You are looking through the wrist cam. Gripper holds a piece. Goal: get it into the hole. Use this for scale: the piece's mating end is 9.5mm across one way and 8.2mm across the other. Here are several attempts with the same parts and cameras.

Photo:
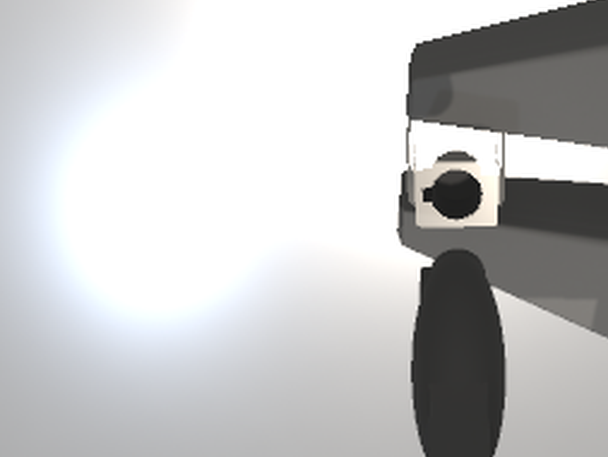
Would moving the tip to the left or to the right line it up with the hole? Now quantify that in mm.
0.0 mm
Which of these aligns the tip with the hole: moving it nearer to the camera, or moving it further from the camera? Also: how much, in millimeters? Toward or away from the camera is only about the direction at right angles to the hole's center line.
0.0 mm
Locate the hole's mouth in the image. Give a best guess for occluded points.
(456, 195)
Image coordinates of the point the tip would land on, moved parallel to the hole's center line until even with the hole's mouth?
(456, 195)

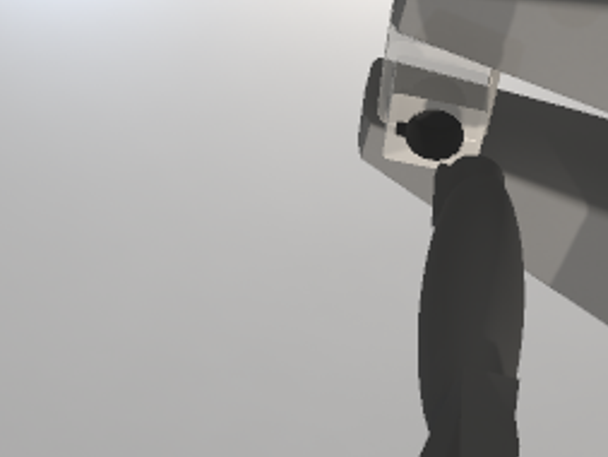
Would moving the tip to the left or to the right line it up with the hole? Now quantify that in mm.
5.9 mm left
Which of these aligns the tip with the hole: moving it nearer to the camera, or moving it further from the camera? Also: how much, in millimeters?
1.6 mm further
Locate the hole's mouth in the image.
(434, 135)
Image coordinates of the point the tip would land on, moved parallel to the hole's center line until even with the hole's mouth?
(477, 129)

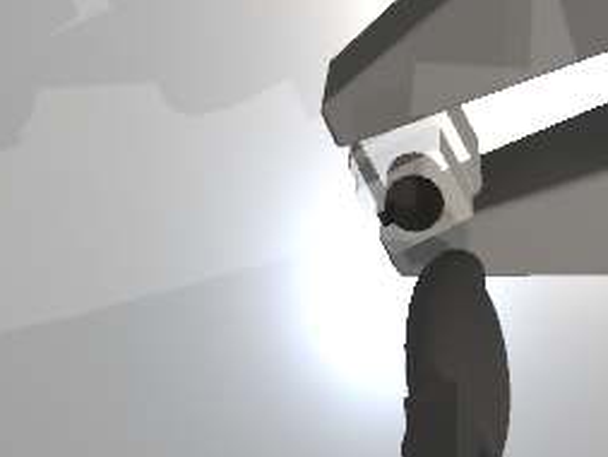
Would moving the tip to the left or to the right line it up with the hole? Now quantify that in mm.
6.2 mm left
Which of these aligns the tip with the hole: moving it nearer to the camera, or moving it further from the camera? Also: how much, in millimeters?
10.4 mm nearer
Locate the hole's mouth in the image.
(414, 203)
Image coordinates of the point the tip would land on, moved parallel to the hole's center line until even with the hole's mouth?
(457, 272)

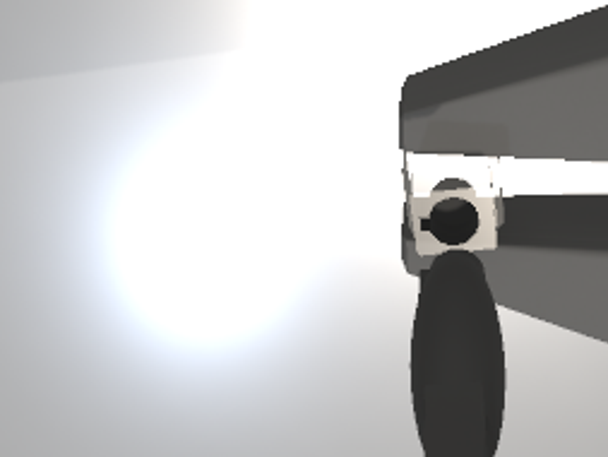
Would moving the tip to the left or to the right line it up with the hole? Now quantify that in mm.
0.4 mm left
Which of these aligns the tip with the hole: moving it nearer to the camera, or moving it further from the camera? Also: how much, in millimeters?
4.8 mm further
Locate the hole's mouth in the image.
(453, 221)
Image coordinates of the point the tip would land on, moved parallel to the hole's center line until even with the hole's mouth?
(456, 193)
